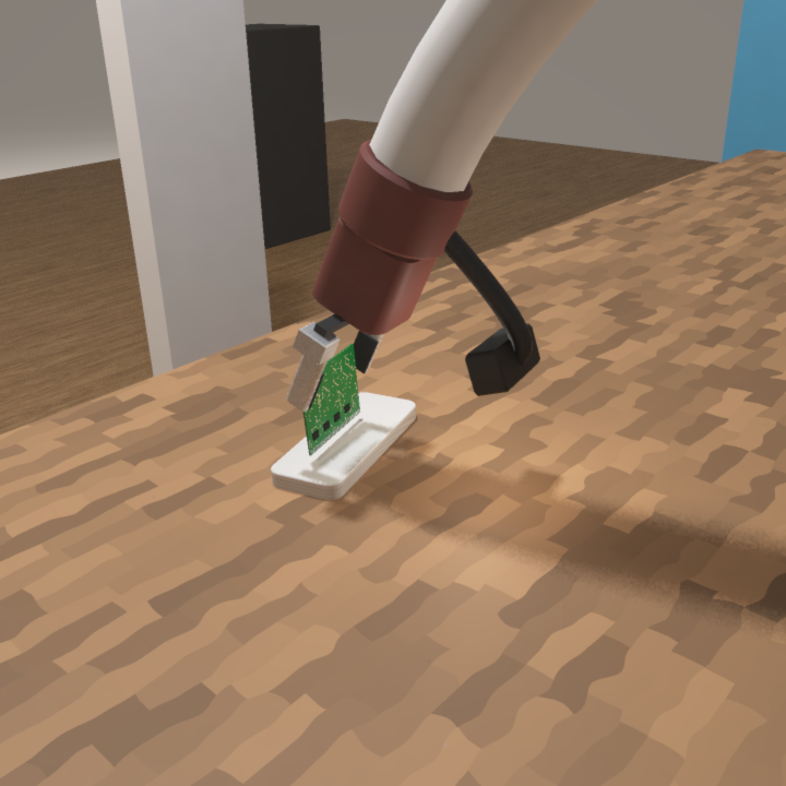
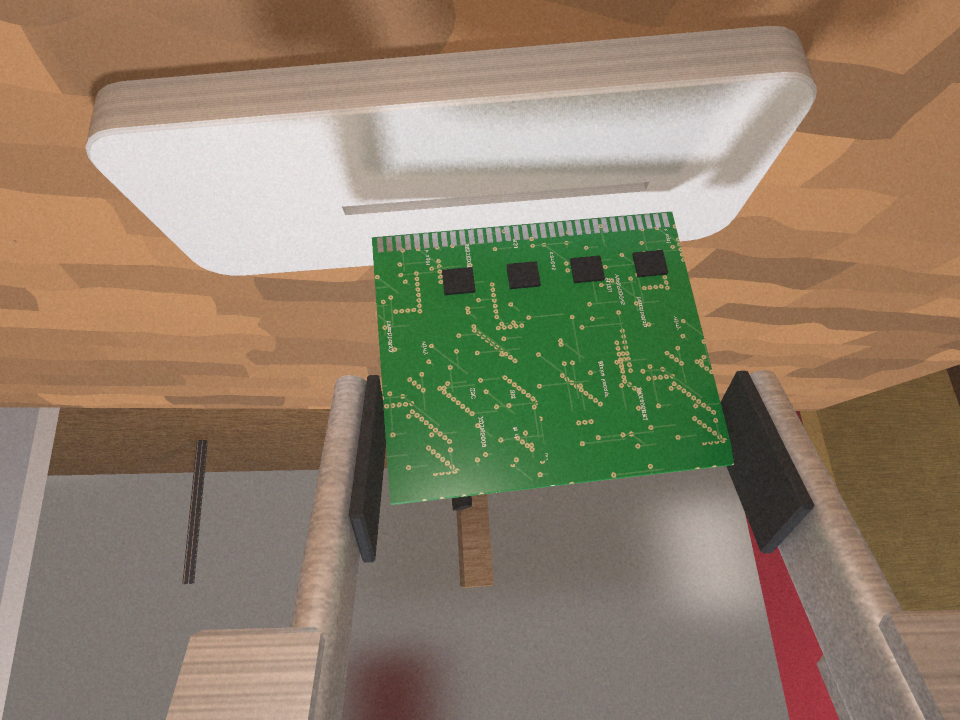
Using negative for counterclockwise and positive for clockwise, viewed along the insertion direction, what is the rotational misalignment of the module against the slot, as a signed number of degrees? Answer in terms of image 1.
+4°

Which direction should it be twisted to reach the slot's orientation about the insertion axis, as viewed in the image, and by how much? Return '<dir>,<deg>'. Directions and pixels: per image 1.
counterclockwise,4

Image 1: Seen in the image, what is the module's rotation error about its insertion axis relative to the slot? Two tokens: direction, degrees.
clockwise 4

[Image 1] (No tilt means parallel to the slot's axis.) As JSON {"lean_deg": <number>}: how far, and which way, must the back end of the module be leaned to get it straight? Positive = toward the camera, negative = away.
{"lean_deg": -2}

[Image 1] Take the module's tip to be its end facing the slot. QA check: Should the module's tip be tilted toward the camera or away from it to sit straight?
The tip should be tilted 2° toward the camera.

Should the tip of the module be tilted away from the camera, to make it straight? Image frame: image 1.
No

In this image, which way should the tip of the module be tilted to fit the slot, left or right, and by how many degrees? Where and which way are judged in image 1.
Left, 3 degrees

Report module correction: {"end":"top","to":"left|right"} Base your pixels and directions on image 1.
{"end":"top","to":"right"}

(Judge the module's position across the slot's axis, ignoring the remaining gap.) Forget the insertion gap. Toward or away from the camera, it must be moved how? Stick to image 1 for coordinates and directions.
Away from the camera

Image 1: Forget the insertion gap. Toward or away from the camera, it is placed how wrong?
Too much toward the camera

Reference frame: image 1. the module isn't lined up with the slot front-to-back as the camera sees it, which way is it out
forward, toward the camera

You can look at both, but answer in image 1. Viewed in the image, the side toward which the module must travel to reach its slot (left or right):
Right

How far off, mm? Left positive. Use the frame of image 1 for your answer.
3.2 mm

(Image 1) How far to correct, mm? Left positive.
-3.2 mm
